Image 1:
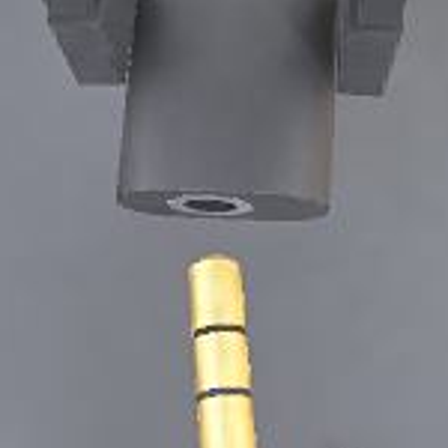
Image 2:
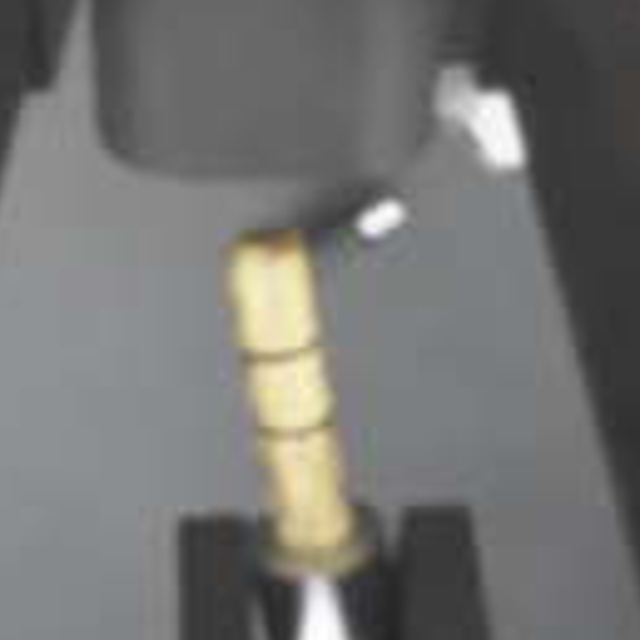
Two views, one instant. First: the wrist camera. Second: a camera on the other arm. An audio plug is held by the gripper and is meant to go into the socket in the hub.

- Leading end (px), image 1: (213, 262)
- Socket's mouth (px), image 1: (210, 205)
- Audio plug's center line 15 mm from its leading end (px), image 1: (222, 381)
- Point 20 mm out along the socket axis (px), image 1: (199, 362)
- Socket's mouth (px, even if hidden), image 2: (246, 126)
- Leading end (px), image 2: (262, 237)
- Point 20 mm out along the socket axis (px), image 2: (248, 316)
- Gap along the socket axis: 8.0 mm
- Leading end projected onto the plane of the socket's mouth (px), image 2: (262, 155)
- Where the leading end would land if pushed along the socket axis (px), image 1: (218, 198)

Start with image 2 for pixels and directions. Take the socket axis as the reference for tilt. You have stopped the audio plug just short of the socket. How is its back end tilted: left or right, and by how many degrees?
Right, 8°

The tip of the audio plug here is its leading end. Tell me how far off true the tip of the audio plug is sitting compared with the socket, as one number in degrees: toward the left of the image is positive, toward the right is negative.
8°

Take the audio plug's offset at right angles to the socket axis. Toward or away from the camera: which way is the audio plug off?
Toward the camera

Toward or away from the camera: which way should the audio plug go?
Away from the camera

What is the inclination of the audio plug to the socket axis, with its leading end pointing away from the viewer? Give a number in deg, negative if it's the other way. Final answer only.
13

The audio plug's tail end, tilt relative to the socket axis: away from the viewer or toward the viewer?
Toward
